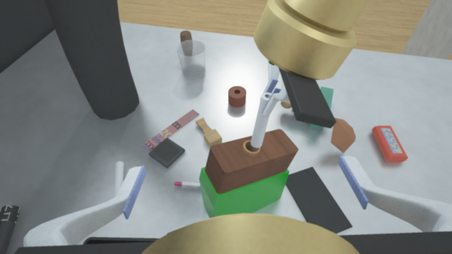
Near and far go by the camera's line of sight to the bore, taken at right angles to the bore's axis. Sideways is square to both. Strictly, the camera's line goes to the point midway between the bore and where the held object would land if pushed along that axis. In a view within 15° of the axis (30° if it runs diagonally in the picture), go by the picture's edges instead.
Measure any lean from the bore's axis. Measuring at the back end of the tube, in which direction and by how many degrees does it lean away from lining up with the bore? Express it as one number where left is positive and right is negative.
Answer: +6.2°
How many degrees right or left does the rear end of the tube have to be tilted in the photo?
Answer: 6.2° right.
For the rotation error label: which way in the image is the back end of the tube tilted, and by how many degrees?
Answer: Left, 6.2°
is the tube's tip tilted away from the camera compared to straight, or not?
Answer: yes
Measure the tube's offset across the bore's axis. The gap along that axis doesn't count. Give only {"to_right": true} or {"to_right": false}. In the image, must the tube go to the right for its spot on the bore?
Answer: {"to_right": false}
